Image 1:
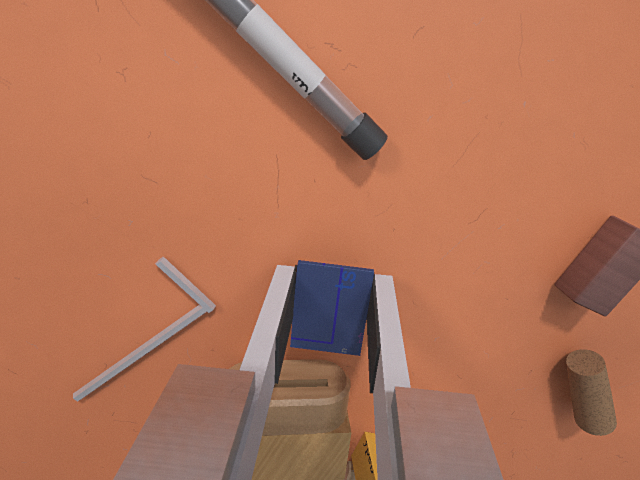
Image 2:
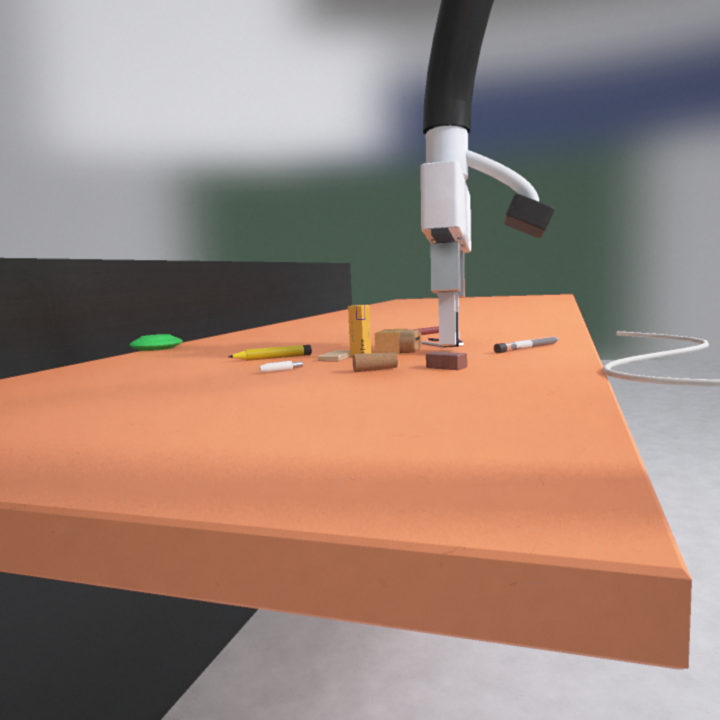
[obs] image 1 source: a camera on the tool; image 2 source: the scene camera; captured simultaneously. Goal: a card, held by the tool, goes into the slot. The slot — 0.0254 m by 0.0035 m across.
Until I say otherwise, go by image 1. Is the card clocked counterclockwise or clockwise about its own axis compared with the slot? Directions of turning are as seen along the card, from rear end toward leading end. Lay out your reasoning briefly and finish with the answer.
Across its leading end, its midline runs from (290, 345) to (360, 354)
Matched to the slot, that would run from (290, 349) to (359, 350)
So it's rolled about 10° clockwise
So: Clockwise
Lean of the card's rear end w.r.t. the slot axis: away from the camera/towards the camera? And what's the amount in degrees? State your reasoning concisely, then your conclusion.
Leading end at (325, 350)
30 mm back along its center line: (335, 271)
If it were straight, that would be at (332, 274)
The difference has a component of 3.0 px away from the camera
At about 1.6 px/mm, that's 3.0 / 1.6 = 1.9 mm
Its rear end leans asin(1.9 / 30) = 4° that way, so its leading end points towards the camera
So: Away, 4°
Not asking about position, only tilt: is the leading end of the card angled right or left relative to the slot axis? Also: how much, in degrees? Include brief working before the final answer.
Leading end at (325, 350)
30 mm back along its center line: (335, 271)
If it were straight, that would be at (332, 274)
The difference has a component of 2.6 px right
At about 3.19 px/mm, that's 2.6 / 3.19 = 0.8 mm
Its rear end leans asin(0.8 / 30) = 2° that way, so its leading end points left
So: Left, 2°
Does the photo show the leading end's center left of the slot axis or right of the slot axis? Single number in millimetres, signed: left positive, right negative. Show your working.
Leading end at (325, 350), slot at (292, 383)
Gap along the axis ≈ 15.0 mm
Pushed straight in, it lands at (322, 383)
Its miss has a component of 29.6 px right
Scale that way ≈ 2.81 px/mm
Offset = 29.6 / 2.81 = 10.5 mm
So: -10.5
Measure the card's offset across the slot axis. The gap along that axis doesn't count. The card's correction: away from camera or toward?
Toward the camera.
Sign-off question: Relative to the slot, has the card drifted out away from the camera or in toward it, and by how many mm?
Out away from the camera, 1.2 mm
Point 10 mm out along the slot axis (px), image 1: (293, 361)
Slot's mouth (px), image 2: (417, 338)
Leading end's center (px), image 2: (430, 339)
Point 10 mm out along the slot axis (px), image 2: (426, 338)
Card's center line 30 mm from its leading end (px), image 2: (459, 341)
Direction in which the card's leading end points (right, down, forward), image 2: [-0.95, -0.06, 0.30]
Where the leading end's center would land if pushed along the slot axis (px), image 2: (415, 339)
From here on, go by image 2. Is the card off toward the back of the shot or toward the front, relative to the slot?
Toward the front
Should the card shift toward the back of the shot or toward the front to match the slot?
Toward the back
